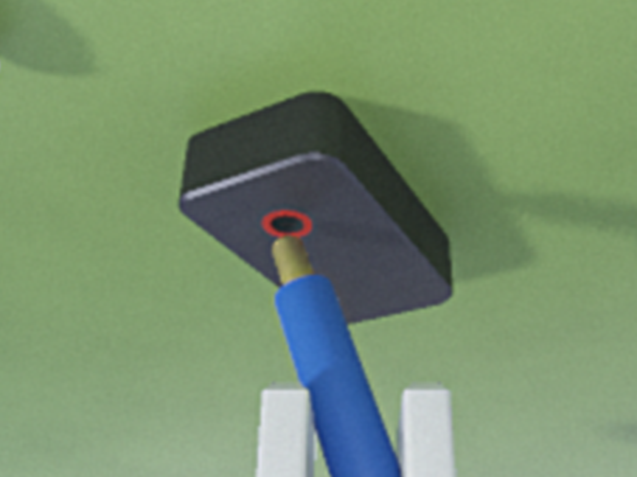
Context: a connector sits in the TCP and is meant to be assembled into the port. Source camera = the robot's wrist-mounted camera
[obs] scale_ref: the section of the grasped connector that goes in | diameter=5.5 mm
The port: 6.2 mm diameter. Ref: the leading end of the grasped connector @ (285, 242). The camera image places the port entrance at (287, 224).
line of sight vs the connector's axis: 55°
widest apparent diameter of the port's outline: 35 px
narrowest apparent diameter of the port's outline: 19 px
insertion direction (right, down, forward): [0.00, -0.86, 0.50]
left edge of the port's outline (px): (269, 223)
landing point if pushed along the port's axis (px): (287, 222)

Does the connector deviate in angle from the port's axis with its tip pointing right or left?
left

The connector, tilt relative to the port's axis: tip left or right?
left

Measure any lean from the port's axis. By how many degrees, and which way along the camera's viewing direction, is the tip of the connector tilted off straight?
6° away from the camera

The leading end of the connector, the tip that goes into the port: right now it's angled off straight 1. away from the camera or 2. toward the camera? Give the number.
1
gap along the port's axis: 4.1 mm
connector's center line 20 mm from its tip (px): (319, 338)

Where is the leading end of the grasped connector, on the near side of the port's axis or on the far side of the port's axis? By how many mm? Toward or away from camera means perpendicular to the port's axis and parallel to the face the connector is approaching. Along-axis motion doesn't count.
near side, 0.6 mm
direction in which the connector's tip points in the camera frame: [-0.32, -0.78, 0.53]
